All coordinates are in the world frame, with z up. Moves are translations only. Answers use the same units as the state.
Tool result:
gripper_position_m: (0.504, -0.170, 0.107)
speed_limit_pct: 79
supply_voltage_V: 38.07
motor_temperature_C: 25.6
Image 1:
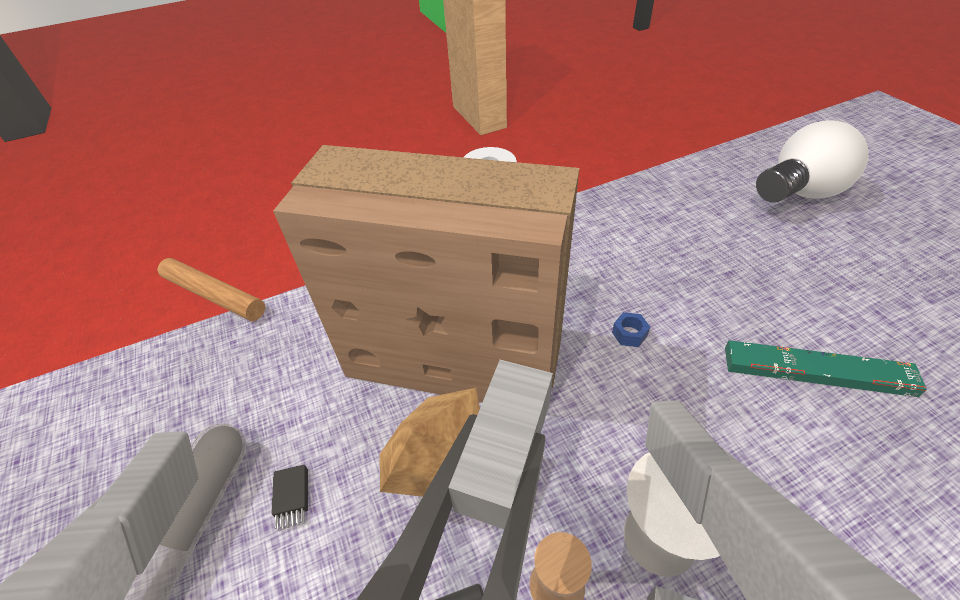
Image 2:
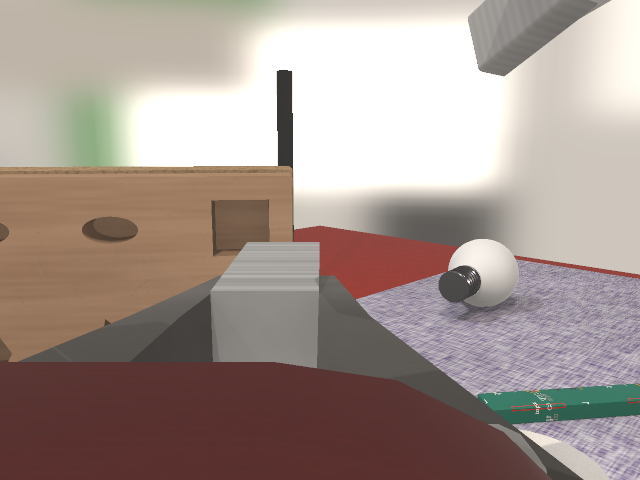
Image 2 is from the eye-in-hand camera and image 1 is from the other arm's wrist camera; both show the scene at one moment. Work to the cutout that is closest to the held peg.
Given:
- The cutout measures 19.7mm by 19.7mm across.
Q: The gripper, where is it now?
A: (0.504, -0.170, 0.107)

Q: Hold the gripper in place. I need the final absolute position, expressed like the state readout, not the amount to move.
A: (0.504, -0.170, 0.107)
